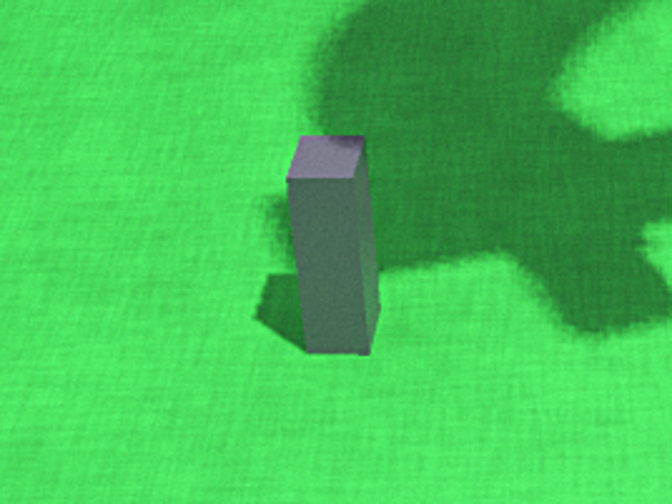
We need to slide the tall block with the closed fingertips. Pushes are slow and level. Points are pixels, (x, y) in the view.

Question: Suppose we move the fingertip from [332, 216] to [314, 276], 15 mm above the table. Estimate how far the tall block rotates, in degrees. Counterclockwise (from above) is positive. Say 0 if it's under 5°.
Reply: 25
